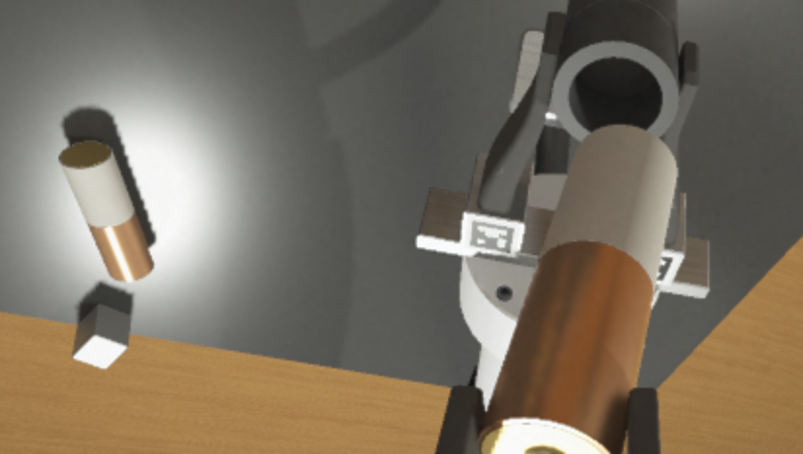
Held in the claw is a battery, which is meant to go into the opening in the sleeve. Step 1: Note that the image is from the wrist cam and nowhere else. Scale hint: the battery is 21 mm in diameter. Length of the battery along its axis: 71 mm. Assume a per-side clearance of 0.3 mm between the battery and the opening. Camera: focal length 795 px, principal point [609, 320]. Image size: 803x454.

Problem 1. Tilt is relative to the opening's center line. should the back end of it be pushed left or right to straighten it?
right
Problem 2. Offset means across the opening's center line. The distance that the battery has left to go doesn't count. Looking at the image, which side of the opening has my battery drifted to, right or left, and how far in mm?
Right, 3.1 mm
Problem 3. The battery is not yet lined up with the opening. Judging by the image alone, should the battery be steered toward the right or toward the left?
Toward the left
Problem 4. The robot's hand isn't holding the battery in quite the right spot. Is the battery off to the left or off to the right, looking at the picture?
It's off to the right.
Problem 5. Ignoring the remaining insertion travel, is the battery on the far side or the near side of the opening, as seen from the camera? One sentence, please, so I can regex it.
It is on the near side.
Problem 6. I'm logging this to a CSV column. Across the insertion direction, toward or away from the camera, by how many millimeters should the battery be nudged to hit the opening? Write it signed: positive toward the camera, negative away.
-2.8
